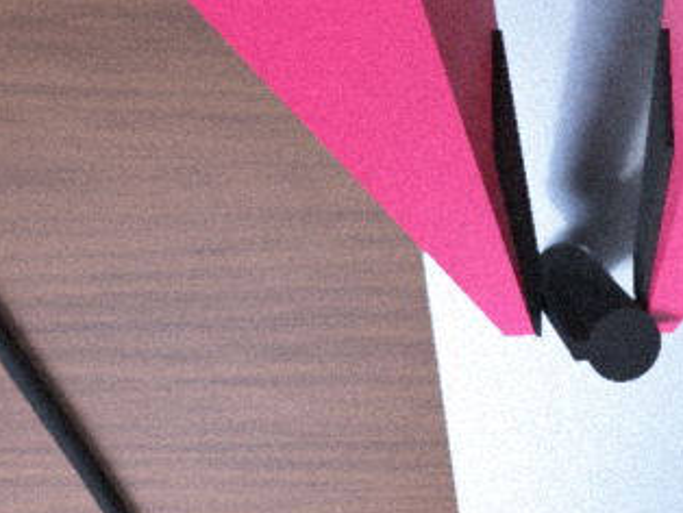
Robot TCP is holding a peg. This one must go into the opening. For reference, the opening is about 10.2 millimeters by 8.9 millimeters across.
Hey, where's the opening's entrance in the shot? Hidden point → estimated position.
(567, 276)
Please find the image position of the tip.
(567, 276)
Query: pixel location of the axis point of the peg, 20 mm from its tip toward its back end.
(611, 330)
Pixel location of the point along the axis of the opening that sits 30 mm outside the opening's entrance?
(562, 383)
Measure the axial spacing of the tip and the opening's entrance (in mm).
2.6 mm
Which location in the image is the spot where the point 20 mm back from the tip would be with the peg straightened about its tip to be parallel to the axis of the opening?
(564, 343)
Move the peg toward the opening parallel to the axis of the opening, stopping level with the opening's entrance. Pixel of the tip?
(567, 269)
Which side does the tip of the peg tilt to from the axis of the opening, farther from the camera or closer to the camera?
farther
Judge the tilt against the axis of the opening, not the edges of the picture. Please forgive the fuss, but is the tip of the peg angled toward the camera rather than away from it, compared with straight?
No
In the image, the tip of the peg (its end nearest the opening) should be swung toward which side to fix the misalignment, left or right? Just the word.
right
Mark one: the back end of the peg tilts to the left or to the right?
right
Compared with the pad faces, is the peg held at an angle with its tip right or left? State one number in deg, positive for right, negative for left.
-14
